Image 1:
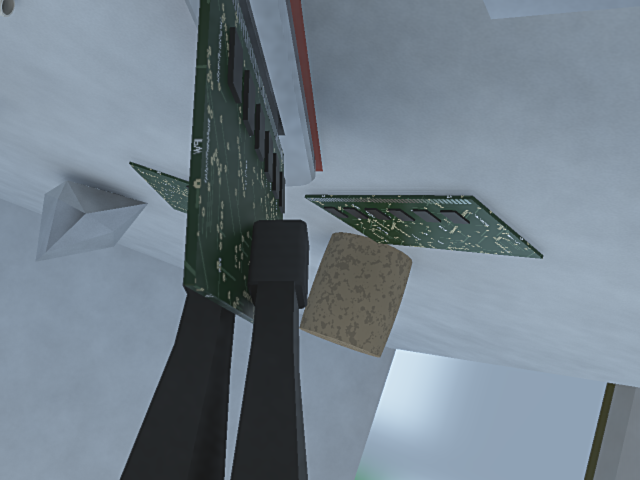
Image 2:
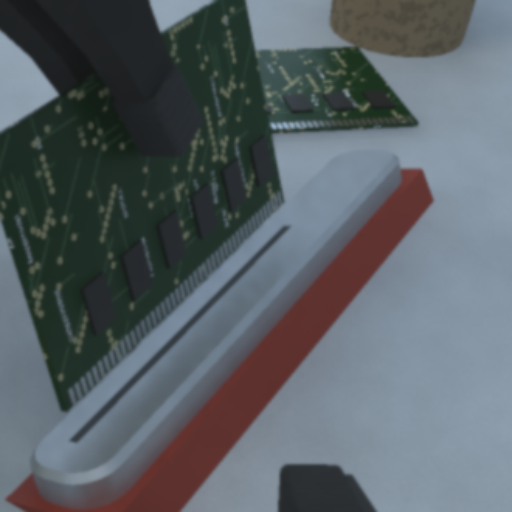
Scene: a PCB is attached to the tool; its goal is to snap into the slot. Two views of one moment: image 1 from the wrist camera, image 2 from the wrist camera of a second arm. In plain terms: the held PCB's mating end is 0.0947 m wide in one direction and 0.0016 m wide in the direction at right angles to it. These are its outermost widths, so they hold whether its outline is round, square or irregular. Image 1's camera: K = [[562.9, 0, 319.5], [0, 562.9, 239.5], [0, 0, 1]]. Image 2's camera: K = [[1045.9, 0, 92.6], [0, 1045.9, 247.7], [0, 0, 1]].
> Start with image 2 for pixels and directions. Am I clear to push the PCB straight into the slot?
Yes. It's lined up and straight, so push it straight in.
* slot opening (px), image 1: (258, 51)
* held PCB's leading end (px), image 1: (258, 77)
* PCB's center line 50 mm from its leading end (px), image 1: (251, 287)
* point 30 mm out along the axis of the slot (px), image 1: (254, 169)
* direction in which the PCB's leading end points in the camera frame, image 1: [0.00, -0.97, 0.24]
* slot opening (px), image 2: (194, 319)
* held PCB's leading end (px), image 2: (187, 293)
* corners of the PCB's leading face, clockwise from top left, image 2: (68, 405), (275, 206), (280, 206), (74, 406)
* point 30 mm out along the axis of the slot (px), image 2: (166, 202)
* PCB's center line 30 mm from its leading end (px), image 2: (158, 173)
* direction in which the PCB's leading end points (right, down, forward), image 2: [0.25, 0.88, 0.40]
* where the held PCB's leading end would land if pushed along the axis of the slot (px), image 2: (193, 319)
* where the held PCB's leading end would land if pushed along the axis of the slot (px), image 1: (258, 51)

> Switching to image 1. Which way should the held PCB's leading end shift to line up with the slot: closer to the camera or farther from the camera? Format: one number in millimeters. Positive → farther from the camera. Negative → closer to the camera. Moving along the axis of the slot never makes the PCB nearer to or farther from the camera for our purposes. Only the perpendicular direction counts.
0.0
